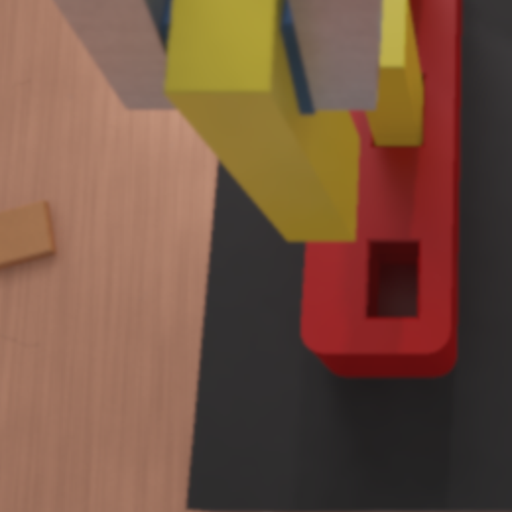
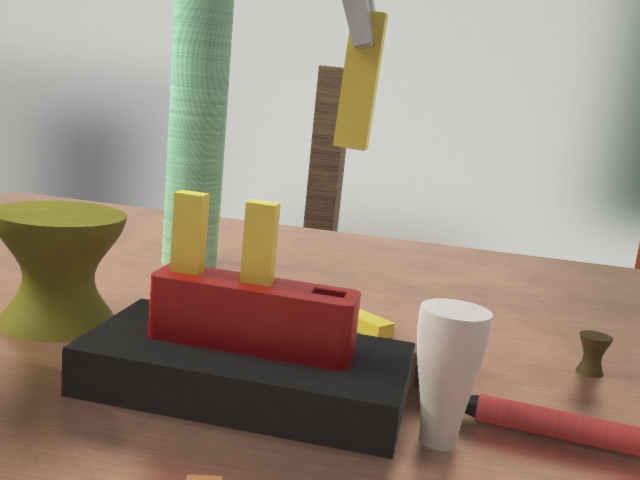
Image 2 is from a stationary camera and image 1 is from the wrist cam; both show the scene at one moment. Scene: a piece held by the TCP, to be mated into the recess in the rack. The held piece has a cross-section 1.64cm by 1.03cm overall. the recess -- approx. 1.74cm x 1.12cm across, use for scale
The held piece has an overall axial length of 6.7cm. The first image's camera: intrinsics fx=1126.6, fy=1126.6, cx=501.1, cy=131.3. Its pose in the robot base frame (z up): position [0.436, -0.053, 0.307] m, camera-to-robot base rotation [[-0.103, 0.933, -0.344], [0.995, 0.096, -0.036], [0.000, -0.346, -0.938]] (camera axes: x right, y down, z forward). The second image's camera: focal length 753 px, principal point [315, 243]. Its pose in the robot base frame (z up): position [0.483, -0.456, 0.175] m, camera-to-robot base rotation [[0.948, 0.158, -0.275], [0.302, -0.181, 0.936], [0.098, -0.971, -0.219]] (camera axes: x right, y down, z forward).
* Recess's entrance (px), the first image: [392, 278]
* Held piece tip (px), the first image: [324, 189]
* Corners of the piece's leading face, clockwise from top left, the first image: [294, 139], [359, 139], [355, 241], [288, 241]
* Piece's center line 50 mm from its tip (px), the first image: [257, 74]
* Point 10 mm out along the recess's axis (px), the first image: [388, 268]
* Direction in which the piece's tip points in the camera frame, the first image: [0.00, 0.31, 0.95]
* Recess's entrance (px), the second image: [328, 292]
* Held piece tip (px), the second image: [350, 147]
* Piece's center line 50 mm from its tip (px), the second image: [365, 46]
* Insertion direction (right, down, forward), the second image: [-0.10, 0.97, 0.22]
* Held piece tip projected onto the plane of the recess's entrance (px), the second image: [334, 295]
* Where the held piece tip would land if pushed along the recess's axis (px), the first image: [377, 295]

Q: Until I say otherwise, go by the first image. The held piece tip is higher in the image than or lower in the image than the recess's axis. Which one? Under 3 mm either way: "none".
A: Lower

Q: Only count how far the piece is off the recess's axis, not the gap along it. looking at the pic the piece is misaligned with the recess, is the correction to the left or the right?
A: to the right

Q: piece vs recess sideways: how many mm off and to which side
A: 3 mm, left

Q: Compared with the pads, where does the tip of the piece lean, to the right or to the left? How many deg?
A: 0 degrees

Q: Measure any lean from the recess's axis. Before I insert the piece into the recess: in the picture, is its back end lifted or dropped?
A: Dropped

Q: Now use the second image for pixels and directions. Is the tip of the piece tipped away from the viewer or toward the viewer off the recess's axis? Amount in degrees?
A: 0 degrees

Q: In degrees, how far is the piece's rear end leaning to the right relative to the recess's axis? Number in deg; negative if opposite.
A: +2

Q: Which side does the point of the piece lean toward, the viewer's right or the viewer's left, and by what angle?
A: The viewer's left, 2°
